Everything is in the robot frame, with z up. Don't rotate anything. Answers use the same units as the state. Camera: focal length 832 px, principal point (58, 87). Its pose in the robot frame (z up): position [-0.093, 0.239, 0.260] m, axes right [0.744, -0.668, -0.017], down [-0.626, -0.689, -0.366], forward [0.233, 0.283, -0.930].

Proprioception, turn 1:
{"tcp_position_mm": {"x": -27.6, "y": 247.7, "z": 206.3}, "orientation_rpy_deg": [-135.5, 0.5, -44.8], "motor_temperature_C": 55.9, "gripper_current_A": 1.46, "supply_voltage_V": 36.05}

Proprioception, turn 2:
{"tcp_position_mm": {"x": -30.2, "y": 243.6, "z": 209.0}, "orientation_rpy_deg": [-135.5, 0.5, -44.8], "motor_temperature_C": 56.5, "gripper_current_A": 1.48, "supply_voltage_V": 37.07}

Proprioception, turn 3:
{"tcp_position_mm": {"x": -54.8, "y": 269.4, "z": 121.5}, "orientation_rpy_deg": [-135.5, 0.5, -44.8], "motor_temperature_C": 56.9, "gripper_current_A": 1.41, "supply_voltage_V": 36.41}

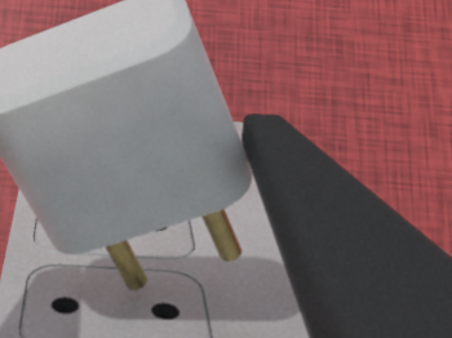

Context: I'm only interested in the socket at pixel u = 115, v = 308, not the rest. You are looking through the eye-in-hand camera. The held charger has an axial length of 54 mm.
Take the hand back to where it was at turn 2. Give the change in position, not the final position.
{"x": 24.6, "y": -25.8, "z": 87.5}
